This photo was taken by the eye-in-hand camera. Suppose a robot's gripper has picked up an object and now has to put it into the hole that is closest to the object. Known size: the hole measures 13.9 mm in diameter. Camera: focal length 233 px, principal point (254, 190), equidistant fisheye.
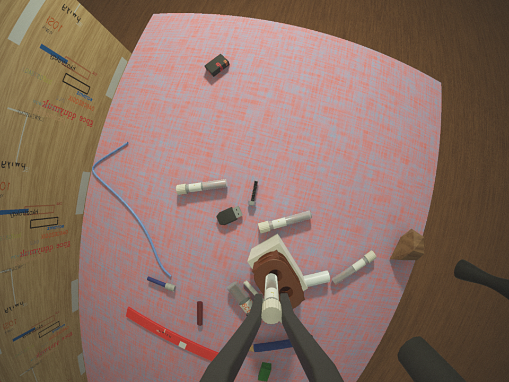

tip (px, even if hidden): (271, 278)
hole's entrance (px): (275, 276)
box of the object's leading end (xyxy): [266, 273, 276, 283]
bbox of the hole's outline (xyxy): [268, 269, 282, 282]
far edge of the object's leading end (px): (271, 283)
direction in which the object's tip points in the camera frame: [0.07, 0.01, 1.00]
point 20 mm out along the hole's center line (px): (275, 283)
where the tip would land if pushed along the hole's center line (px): (271, 274)
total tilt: 0.1 degrees
